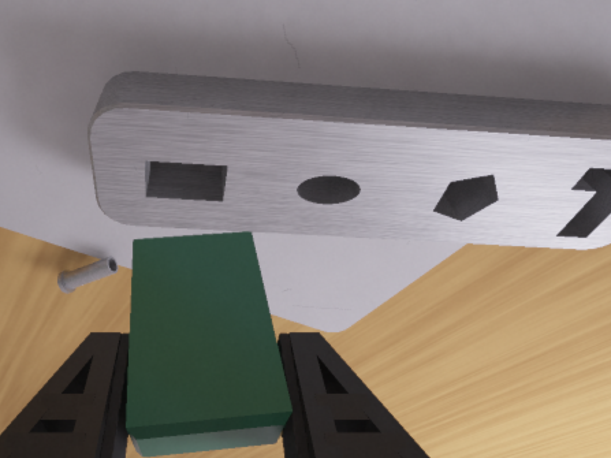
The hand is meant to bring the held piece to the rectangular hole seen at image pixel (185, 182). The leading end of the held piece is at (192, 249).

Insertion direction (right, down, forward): [0.00, -0.67, 0.74]
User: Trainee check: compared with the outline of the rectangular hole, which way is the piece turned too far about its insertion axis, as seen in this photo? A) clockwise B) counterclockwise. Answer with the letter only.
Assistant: B
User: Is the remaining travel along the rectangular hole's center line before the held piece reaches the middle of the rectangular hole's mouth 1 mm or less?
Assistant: No
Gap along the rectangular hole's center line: 46 mm
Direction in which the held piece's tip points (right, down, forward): [-0.09, -0.71, 0.69]
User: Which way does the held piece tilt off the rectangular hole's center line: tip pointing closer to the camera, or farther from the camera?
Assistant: Closer
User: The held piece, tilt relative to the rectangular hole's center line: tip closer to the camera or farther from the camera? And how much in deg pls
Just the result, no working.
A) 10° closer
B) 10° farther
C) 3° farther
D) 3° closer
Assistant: D
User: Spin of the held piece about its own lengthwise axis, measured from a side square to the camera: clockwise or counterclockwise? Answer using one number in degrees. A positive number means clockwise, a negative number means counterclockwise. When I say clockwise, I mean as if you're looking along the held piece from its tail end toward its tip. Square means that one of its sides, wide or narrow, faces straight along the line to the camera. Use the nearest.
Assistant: +2
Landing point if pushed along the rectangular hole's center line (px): (196, 127)
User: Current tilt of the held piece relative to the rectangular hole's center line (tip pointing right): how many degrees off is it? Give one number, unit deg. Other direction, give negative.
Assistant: -6
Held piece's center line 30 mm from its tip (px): (208, 412)
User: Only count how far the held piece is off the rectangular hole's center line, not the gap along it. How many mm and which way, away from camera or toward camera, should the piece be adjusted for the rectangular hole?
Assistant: 20 mm away from the camera.
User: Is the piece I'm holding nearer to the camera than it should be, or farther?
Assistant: It's nearer than it should be.
